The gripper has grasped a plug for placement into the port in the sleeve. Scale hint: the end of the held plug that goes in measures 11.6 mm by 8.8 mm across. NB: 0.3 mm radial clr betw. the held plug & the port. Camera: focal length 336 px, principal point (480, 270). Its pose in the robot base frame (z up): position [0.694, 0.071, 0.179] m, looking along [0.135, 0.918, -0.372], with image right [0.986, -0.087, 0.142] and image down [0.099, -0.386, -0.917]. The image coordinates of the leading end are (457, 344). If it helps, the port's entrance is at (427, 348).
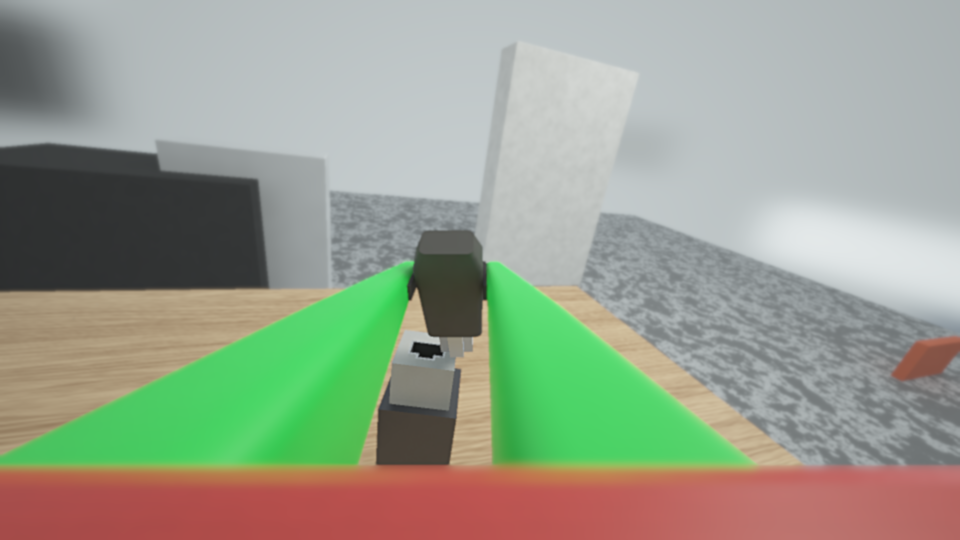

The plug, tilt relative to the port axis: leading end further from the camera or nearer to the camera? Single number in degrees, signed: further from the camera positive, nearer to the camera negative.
27
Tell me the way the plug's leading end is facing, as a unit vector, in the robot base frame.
[0.17, 0.45, -0.88]
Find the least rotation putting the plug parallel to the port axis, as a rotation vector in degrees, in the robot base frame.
[-27, 10, 0]
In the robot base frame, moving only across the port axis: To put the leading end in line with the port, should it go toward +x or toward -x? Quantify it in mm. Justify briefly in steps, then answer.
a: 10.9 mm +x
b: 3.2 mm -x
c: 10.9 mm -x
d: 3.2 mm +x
Move to the right ≈ -10.9 mm, along [1.00, -0.06, 0.00]
Move further from the camera ≈ 0.5 mm, along [0.06, 1.00, 0.00]
x: -10.9 × 1.0 + 0.5 × 0.06 = -10.9 mm
Final answer: c
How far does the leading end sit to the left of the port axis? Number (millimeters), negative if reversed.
-10.9
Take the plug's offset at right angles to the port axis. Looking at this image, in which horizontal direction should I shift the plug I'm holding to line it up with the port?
To the left.
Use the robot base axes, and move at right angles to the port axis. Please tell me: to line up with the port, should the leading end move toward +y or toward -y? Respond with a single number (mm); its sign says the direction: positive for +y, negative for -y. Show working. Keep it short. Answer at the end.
Move to the right ≈ -10.9 mm, along [1.00, -0.06, 0.00]
Move further from the camera ≈ 0.5 mm, along [0.06, 1.00, 0.00]
y: -10.9 × -0.06 + 0.5 × 1.0 = 1.2 mm
Final answer: 1.2
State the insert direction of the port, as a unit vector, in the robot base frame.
[0.00, 0.00, -1.00]
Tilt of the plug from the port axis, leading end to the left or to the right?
Right
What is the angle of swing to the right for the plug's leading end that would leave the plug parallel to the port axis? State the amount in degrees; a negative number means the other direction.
-8
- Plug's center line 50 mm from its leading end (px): (448, 252)
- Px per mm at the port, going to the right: 2.7
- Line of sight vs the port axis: 54°
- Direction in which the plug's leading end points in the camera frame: [0.00, 0.65, 0.76]
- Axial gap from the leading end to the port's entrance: 3.9 mm
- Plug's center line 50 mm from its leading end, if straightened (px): (476, 213)
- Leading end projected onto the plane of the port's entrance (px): (456, 352)
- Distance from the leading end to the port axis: 11.0 mm
